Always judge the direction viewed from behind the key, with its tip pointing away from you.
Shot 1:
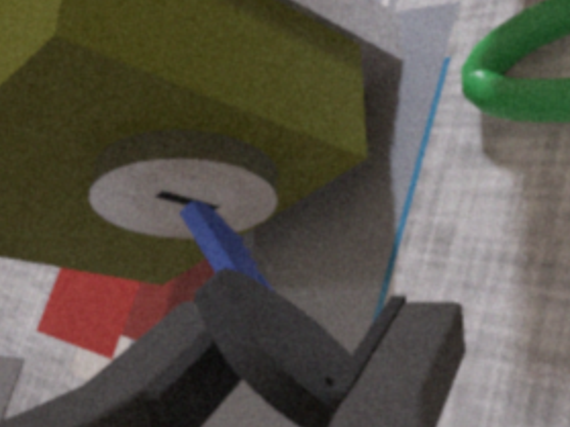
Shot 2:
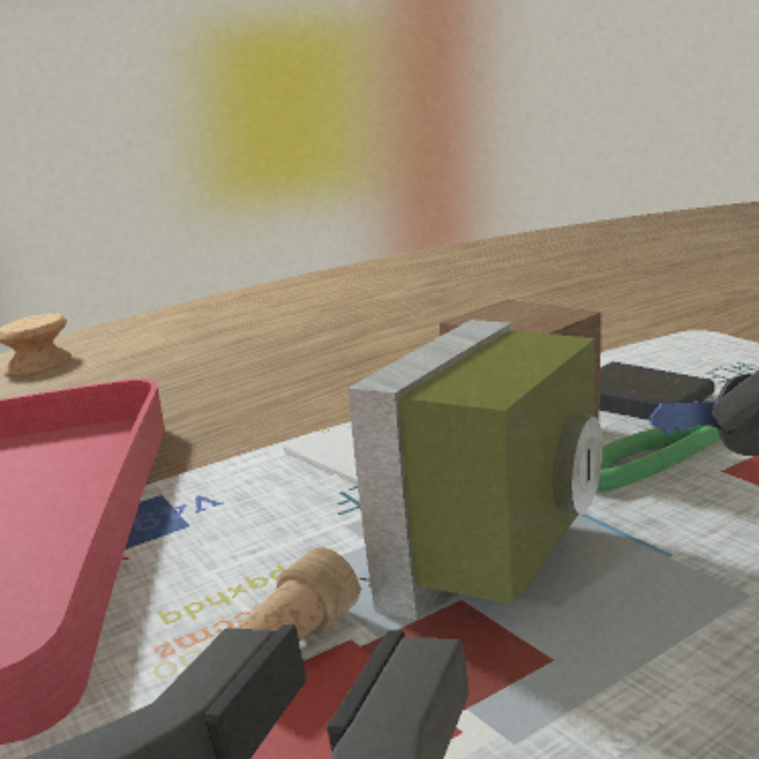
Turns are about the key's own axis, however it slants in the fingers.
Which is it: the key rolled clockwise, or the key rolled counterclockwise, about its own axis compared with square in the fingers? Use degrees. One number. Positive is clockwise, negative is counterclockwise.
-24
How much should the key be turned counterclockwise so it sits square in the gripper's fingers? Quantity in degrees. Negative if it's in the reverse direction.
-24
